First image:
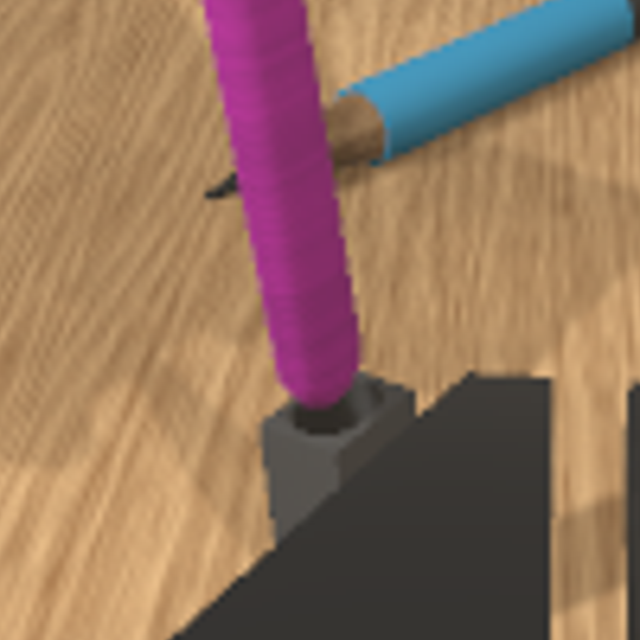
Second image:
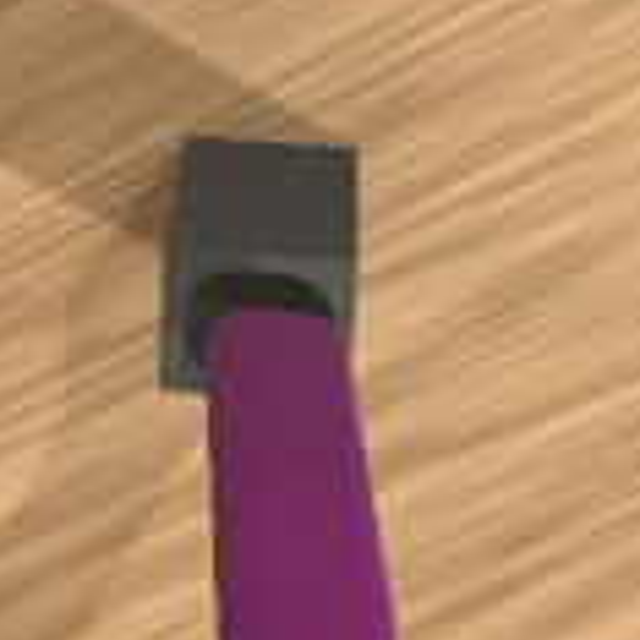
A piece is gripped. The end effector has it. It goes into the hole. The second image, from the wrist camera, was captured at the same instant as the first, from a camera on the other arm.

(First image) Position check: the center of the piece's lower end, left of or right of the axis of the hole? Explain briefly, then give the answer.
Leading end at (325, 391), hole at (337, 406)
Gap along the axis ≈ 3.0 mm
Pushed straight in, it lands at (327, 412)
Its miss has a component of 9.7 px left
Scale that way ≈ 8.07 px/mm
Offset = 9.7 / 8.07 = 1.2 mm
=> left
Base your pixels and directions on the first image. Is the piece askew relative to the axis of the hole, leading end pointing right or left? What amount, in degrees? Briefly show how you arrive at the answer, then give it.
Leading end at (325, 391)
30 mm back along its center line: (287, 181)
If it were straight, that would be at (300, 175)
The difference has a component of 14.1 px left
At about 8.82 px/mm, that's 14.1 / 8.82 = 1.6 mm
Its back end leans asin(1.6 / 30) = 3° that way, so its leading end points right
=> right, 3°
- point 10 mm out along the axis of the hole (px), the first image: (329, 339)
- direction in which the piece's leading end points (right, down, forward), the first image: [0.05, 0.81, 0.59]
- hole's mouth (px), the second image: (257, 326)
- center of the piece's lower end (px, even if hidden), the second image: (274, 341)
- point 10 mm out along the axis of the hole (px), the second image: (253, 362)
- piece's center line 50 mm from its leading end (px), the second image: (300, 575)
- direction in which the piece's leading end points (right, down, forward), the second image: [-0.09, -0.50, 0.86]
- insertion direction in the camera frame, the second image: [-0.03, -0.48, 0.88]
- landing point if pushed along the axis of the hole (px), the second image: (275, 331)
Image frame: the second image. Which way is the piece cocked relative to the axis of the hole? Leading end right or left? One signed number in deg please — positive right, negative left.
-3
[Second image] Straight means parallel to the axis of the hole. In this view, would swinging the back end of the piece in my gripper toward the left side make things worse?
No
